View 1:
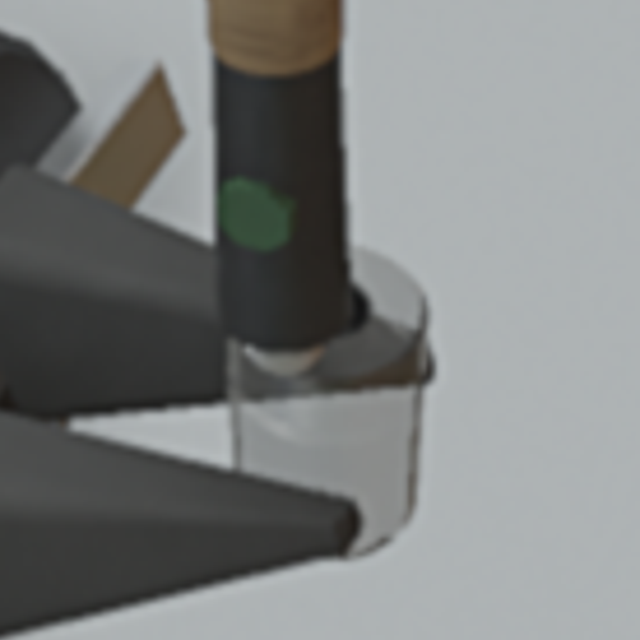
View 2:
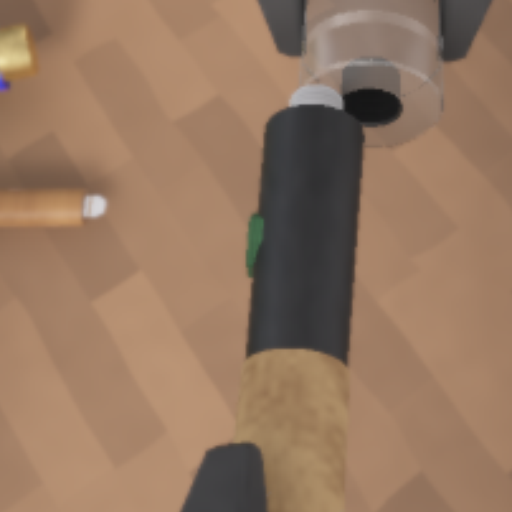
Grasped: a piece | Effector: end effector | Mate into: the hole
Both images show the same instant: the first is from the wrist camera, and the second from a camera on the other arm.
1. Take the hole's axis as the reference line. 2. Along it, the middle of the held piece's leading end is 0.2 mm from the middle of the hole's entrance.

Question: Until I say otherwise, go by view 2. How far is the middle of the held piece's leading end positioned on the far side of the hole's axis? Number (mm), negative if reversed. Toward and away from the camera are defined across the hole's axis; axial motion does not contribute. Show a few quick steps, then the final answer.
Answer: View 2: tip at [317, 100], hole at [370, 108]
View 1: tip at [285, 348], hole at [328, 306]
Let g be the gap along the axis, d the offset away from view 2's camera, and s the offset to the right in view 2
s ≈ -6.1 mm
In view 2 it looks -0.7 mm out along the axis: 0.81 g + 0.59 d + 0.02 s = -0.7
In view 1 it looks -3.5 mm across the axis (right is positive): 0.93 d + 0.38 s = -3.5
Solving: g = 0.2 mm, d = -1.3 mm
Answer: -1.3
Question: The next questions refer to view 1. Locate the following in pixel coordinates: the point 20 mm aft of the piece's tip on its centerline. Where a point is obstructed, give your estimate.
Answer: [279, 160]
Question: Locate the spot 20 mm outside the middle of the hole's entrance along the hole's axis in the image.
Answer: [332, 122]
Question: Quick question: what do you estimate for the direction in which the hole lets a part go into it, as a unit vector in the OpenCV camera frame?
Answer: [0.01, 0.85, 0.53]
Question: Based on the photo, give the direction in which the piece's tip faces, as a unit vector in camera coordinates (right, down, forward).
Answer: [0.03, 0.85, 0.53]
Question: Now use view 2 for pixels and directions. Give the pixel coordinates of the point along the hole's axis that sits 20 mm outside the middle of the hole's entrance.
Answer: [365, 265]
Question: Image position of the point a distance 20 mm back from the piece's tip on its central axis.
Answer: [304, 256]
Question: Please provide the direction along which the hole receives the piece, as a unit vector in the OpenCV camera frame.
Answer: [0.04, -0.76, 0.65]
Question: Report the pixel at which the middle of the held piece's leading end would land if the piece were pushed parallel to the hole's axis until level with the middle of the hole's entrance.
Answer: [317, 98]
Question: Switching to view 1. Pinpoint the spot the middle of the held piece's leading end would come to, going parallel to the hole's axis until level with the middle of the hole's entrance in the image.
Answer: [285, 349]
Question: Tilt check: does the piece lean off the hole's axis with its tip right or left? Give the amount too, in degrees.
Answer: Right, 1 deg
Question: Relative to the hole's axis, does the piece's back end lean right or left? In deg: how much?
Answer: Left, 1 deg
